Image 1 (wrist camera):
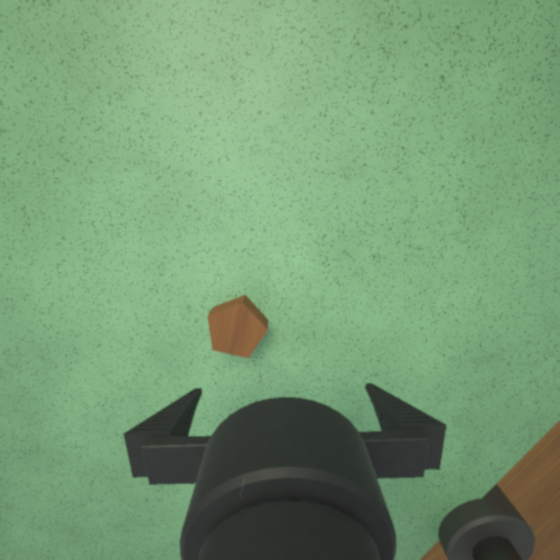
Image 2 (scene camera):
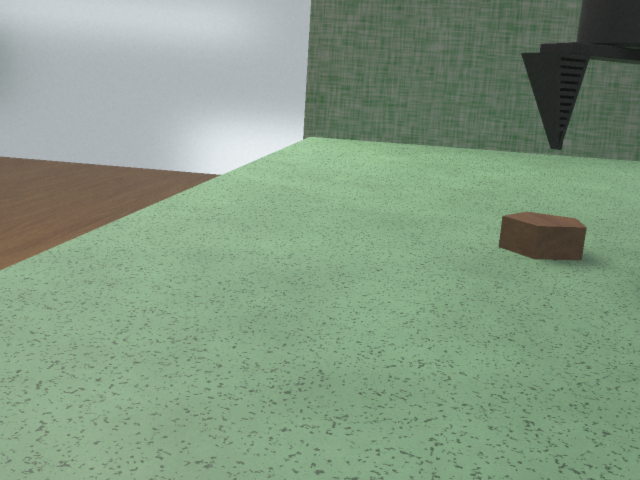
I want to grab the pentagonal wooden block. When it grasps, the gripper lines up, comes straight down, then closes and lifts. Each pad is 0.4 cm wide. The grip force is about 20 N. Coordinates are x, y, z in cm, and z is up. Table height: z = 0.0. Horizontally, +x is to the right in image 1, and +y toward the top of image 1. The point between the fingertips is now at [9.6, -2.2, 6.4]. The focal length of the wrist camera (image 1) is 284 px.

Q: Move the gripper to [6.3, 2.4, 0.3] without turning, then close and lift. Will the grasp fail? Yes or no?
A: Yes

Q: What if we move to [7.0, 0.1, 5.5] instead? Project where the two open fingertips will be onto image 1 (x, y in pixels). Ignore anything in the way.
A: [164, 352] and [325, 348]

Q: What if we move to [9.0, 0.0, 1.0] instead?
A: [209, 326] and [340, 322]
